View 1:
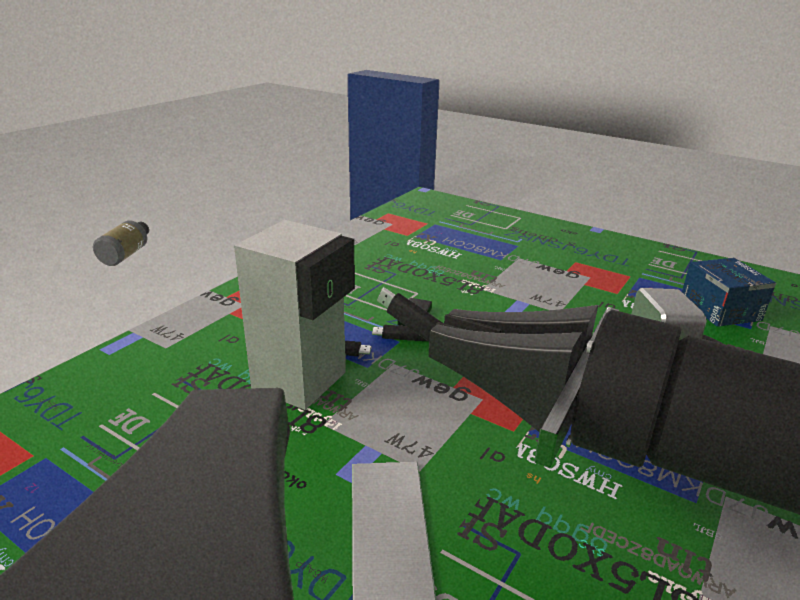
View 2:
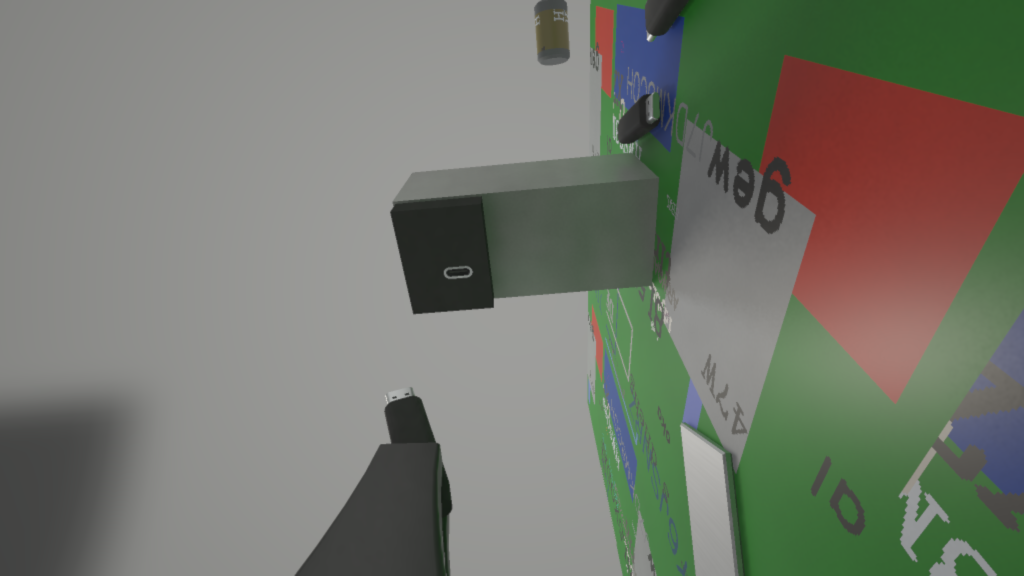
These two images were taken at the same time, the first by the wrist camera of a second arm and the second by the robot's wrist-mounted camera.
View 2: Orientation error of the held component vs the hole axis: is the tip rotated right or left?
Left
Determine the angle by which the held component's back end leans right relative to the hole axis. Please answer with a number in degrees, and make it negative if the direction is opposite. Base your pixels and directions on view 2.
20
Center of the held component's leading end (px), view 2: x=399, y=392
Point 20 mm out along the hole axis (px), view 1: x=362, y=298
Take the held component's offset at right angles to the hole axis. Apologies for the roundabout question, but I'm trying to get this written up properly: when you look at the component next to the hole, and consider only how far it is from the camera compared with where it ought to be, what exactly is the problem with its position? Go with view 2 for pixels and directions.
It's too far from the camera
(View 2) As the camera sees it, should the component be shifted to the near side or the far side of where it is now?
the near side
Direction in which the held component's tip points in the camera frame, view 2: [-0.37, -0.43, 0.82]
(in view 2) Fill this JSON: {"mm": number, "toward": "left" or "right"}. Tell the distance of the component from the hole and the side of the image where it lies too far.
{"mm": 8.8, "toward": "left"}
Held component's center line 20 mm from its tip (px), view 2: x=412, y=438
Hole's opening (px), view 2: x=458, y=272
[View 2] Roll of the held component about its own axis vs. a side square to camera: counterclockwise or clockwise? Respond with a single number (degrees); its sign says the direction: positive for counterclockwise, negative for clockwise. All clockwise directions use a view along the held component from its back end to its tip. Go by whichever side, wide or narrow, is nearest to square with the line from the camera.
-4
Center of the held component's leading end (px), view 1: x=380, y=294
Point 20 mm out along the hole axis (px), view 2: x=452, y=300
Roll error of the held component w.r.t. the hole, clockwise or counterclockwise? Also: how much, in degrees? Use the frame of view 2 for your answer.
Clockwise, 4°
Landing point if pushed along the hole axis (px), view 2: x=421, y=318
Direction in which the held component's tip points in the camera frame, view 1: [-0.81, -0.55, 0.21]
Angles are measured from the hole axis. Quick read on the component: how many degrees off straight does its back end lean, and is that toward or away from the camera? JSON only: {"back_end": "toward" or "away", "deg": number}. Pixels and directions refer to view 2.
{"back_end": "toward", "deg": 8}
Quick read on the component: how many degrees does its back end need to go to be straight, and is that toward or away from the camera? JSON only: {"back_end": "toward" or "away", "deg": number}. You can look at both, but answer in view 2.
{"back_end": "away", "deg": 8}
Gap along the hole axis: 41.4 mm
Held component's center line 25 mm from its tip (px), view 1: x=423, y=324
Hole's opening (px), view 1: x=329, y=288
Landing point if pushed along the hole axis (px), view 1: x=307, y=273
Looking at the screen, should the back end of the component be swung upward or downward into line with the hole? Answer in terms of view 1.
upward
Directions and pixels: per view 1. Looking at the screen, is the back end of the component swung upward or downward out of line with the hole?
downward
